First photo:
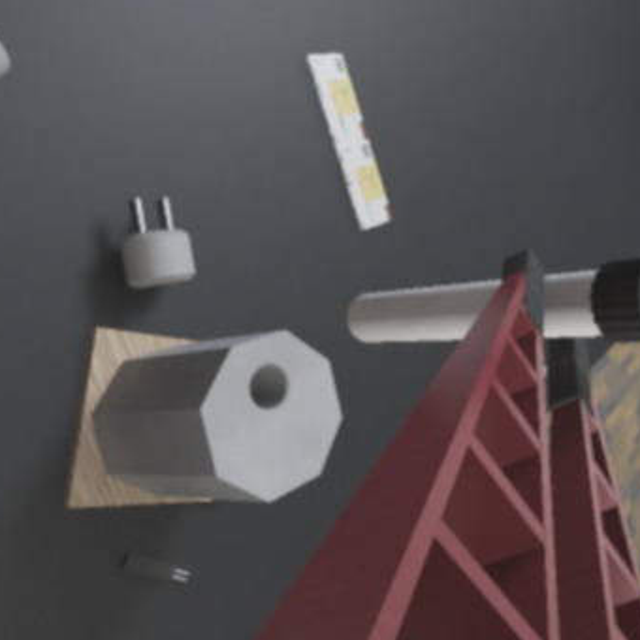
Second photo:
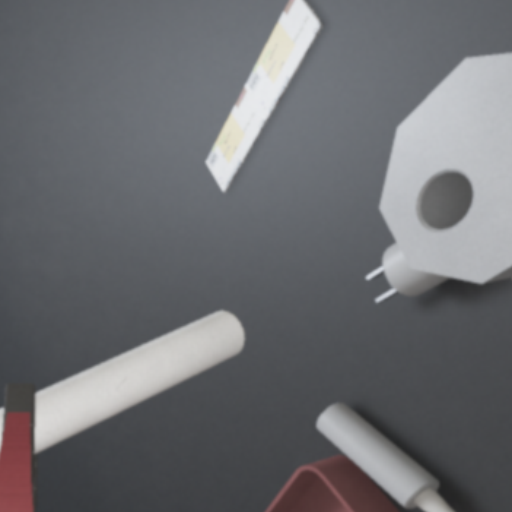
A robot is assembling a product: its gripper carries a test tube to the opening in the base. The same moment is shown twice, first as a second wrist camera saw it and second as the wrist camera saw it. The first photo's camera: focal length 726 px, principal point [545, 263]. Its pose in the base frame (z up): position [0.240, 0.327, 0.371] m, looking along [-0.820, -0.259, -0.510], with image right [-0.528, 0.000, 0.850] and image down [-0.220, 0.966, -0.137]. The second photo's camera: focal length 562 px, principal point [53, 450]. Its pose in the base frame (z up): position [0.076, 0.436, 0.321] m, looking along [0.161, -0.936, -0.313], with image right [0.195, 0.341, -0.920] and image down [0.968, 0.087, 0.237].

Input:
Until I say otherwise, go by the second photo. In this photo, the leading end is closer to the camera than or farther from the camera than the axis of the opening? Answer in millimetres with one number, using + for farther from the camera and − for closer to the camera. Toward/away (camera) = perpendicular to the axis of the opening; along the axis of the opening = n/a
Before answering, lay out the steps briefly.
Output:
The second photo: leading end at [228, 332], opening at [443, 201]
The first photo: leading end at [366, 317], opening at [269, 387]
Let g be the gap along the axis, d the offset away from the second photo's camera, and s the offset downward in the second photo
s ≈ 28.8 mm
In the second photo it looks 54.3 mm out along the axis: 0.58 g + 0.81 d - 0.08 s = 54.3
In the first photo it looks -19.2 mm across the axis (down is positive): -0.98 d - 0.21 s = -19.2
Solving: g = 78.9 mm, d = 13.4 mm
Answer: 13.4
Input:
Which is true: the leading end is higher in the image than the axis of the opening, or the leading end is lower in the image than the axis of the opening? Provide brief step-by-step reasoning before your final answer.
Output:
Leading end at [228, 332], opening at [443, 201]
Gap along the axis ≈ 79.3 mm
Pushed straight in, it lands at [408, 294]
Its miss has a component of 86.7 px down in the image
Scale that way ≈ 3.02 px/mm
Offset = 86.7 / 3.02 = 28.7 mm
Answer: lower
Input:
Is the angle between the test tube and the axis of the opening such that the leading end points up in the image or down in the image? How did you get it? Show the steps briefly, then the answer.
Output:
Leading end at [228, 332]
50 mm back along its center line: [102, 392]
If it were straight, that would be at [86, 362]
The difference has a component of 30.1 px down in the image
At about 3.48 px/mm, that's 30.1 / 3.48 = 8.6 mm
Its rear end leans asin(8.6 / 50) = 10° that way, so its leading end points up in the image
Answer: up
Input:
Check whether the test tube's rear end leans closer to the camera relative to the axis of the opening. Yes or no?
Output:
yes
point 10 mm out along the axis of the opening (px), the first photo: [286, 386]
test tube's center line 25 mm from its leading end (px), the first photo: [415, 314]
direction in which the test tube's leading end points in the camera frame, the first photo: [-0.74, 0.09, 0.67]
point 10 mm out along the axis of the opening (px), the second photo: [422, 204]
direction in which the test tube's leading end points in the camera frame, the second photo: [0.84, -0.41, 0.36]
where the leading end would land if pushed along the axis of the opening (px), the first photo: [210, 339]
